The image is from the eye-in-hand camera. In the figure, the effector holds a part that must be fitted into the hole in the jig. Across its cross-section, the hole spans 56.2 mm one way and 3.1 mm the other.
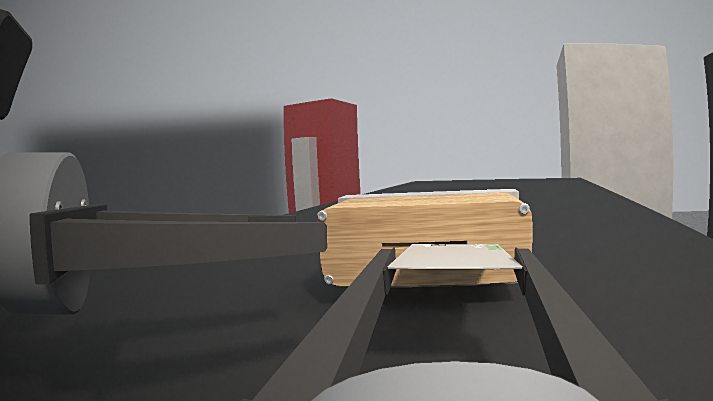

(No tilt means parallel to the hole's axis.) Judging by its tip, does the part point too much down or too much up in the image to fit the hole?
down
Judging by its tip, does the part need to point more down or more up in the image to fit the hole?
up
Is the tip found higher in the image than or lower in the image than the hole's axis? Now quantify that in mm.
Higher, 2 mm
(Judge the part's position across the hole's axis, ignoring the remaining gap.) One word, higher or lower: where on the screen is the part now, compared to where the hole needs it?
higher
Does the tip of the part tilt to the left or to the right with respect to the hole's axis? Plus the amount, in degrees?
0°
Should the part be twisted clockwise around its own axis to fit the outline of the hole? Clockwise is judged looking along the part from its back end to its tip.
No
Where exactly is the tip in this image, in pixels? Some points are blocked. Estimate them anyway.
(454, 244)
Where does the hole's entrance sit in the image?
(423, 244)
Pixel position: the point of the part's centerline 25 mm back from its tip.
(454, 249)
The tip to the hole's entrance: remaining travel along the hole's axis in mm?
Unclear from nearly end-on: roughly 0 to 23 mm. A side view would settle it.
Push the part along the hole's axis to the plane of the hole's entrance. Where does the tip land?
(454, 242)
